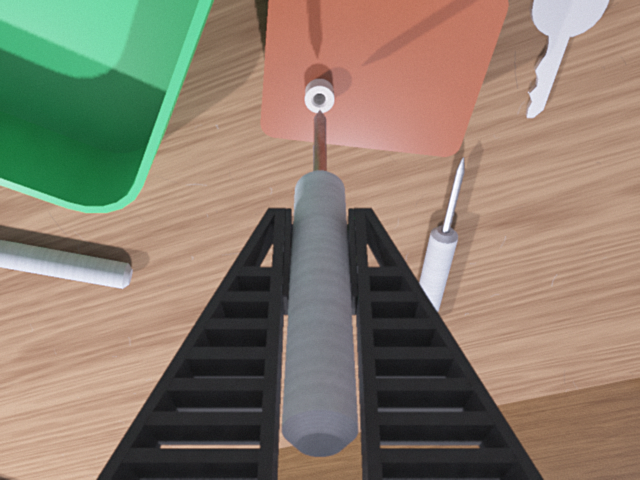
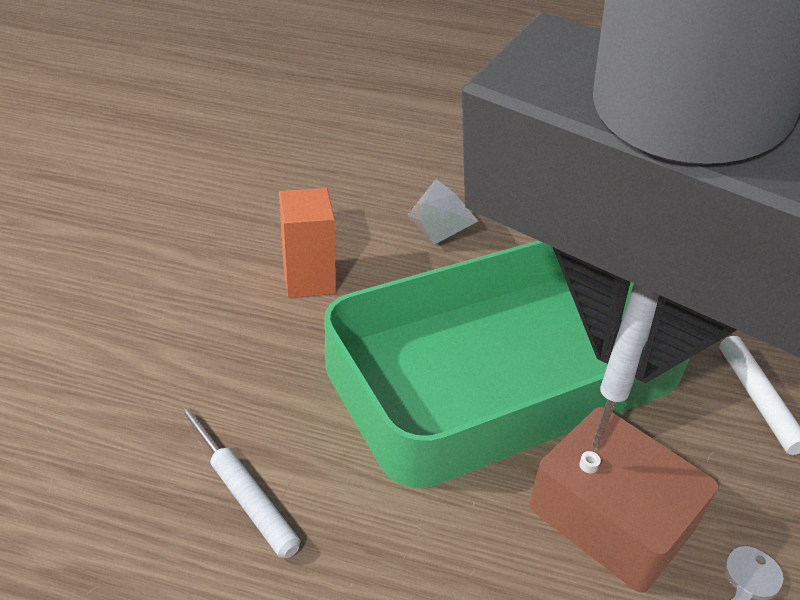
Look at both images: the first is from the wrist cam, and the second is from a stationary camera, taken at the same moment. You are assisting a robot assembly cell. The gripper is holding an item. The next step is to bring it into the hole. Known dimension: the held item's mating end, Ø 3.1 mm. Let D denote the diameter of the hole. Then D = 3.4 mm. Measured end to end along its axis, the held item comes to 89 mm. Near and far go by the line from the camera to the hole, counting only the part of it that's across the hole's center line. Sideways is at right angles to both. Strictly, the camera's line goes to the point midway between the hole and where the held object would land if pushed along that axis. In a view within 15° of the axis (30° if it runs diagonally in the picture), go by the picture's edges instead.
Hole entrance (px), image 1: (319, 99)
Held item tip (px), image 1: (320, 110)
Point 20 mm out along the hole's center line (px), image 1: (319, 141)
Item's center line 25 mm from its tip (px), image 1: (320, 166)
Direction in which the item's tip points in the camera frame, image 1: [0.00, -0.66, 0.75]
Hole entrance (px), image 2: (591, 458)
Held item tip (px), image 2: (594, 450)
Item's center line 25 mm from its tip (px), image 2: (608, 407)
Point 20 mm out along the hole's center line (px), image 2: (602, 425)
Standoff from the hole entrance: 5.4 mm
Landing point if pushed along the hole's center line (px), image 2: (591, 459)
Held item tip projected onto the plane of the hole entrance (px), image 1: (320, 99)
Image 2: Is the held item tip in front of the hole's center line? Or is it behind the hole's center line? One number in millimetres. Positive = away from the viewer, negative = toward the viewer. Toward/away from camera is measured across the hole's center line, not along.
0.0
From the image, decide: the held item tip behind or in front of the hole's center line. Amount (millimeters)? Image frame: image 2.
0.0 mm
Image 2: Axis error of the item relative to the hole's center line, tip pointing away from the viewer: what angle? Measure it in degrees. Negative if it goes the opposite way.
0.0
